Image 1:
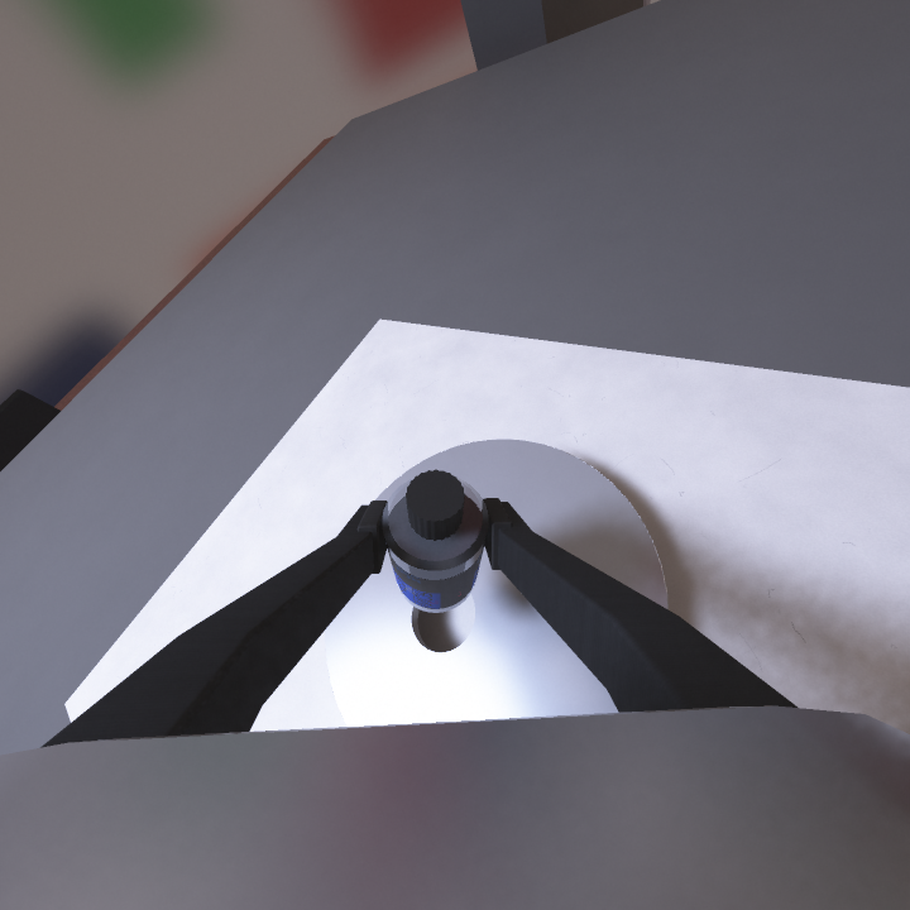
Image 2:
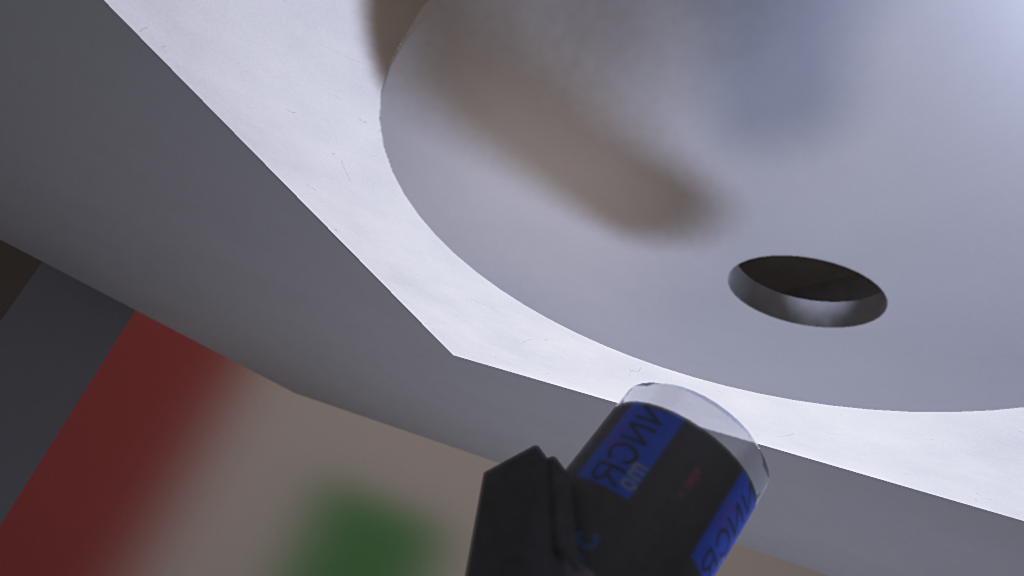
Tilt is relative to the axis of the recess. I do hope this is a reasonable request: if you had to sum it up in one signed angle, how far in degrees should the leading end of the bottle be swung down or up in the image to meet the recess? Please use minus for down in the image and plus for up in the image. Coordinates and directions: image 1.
+2°
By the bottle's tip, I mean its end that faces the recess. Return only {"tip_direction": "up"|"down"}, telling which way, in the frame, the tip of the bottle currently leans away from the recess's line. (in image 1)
{"tip_direction": "down"}
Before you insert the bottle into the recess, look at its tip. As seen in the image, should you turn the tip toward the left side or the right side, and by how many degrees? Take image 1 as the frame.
The right side, 23 degrees
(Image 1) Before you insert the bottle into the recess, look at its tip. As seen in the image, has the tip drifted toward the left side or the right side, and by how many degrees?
The left side, 23 degrees
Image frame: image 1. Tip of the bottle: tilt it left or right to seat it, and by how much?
Right by 23°
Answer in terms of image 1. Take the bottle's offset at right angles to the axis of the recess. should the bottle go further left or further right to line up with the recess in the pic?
further left
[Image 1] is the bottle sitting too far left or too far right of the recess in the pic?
too far right
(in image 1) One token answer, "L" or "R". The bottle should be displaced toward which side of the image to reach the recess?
L
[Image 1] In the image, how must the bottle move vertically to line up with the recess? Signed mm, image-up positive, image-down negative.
-6.8 mm
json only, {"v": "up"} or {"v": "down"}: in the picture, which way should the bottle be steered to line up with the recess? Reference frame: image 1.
{"v": "down"}
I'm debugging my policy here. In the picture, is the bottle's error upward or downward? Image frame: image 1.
Upward
